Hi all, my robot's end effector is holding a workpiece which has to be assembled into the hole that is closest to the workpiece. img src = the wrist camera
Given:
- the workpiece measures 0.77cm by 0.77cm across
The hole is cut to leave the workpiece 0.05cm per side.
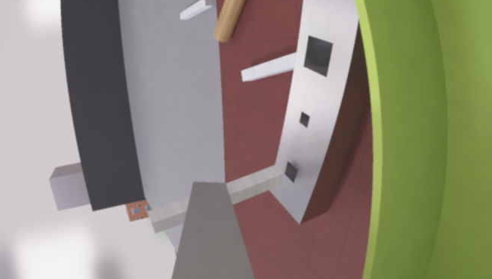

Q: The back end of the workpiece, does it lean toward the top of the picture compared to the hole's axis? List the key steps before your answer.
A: Tip at [278, 174]
50 mm back along its center line: [190, 208]
If it were straight, that would be at [189, 198]
The difference has a component of 10.0 px toward the bottom of the picture
At about 2.17 px/mm, that's 10.0 / 2.17 = 4.6 mm
Its back end leans asin(4.6 / 50) = 5° that way, so its tip points toward the top of the picture
So: no

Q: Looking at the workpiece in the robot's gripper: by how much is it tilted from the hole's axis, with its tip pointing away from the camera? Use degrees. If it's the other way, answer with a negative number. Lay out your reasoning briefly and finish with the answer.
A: If it were straight, the workpiece would be seen about 55° from end-on
It's seen about 61° from end-on
Its back end leans 61 - 55 = 6° further from the camera, so its tip points nearer to the camera
So: -6

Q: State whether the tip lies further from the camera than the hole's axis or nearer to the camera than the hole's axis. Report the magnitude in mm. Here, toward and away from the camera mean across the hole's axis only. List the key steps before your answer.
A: Tip at [278, 174], hole at [290, 172]
Gap along the axis ≈ 5.6 mm
Pushed straight in, it lands at [286, 172]
Its miss has a component of 3.8 px further from the camera
Scale that way ≈ 1.12 px/mm
Offset = 3.8 / 1.12 = 3.4 mm
So: 3.4 mm further

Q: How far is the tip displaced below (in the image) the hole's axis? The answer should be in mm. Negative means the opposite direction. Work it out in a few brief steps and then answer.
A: Tip at [278, 174], hole at [290, 172]
Gap along the axis ≈ 5.6 mm
Pushed straight in, it lands at [286, 172]
Its miss has a component of 1.1 px toward the top of the picture
Scale that way ≈ 1.88 px/mm
Offset = 1.1 / 1.88 = 0.6 mm
So: -0.6

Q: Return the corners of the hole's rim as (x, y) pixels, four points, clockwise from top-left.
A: [287, 160], [297, 170], [293, 183], [284, 173]

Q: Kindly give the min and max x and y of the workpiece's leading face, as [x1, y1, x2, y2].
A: [274, 164, 283, 184]

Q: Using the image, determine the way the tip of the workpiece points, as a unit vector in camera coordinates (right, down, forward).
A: [0.92, -0.30, 0.24]
